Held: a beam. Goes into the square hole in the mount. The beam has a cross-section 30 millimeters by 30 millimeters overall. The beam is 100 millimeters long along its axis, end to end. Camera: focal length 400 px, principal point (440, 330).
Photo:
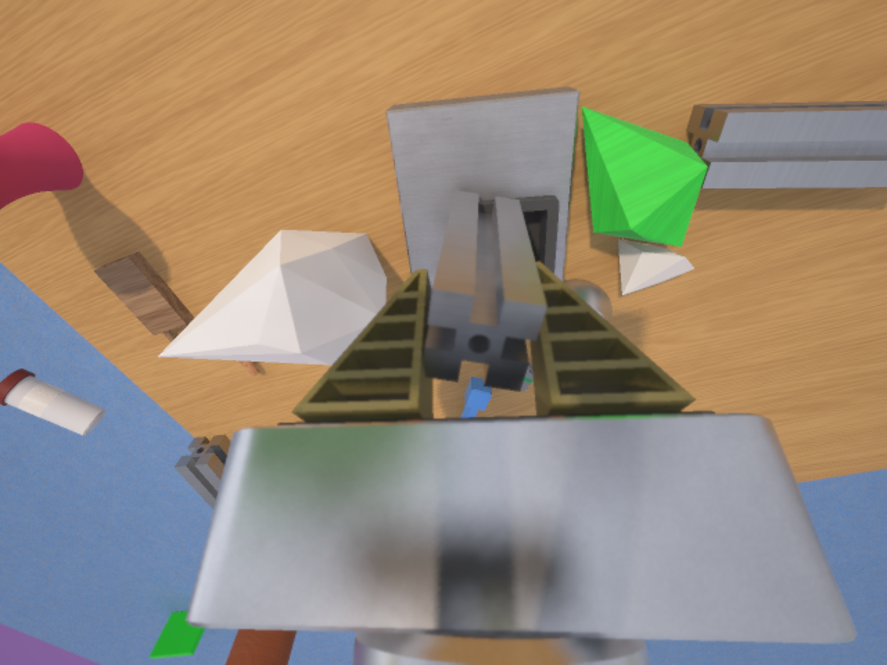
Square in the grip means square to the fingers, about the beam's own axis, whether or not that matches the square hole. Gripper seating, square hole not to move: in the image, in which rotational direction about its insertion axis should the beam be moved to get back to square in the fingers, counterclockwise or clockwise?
Counterclockwise

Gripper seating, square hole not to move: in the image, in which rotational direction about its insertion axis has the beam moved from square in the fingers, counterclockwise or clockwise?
Clockwise
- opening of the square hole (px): (514, 243)
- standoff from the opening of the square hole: 1.2 mm

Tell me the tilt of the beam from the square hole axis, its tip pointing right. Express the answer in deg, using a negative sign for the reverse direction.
2

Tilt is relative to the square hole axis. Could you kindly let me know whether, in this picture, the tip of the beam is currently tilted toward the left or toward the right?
The tip is tilted toward the right.
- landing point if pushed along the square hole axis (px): (481, 225)

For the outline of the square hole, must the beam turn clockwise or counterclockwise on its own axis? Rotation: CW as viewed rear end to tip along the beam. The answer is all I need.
counterclockwise
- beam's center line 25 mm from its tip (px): (481, 245)
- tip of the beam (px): (481, 226)

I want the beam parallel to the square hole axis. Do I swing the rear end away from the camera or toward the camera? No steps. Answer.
away

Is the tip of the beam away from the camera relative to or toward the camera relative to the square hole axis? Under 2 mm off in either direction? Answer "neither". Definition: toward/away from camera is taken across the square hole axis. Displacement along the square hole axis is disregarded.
toward
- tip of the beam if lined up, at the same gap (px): (514, 244)
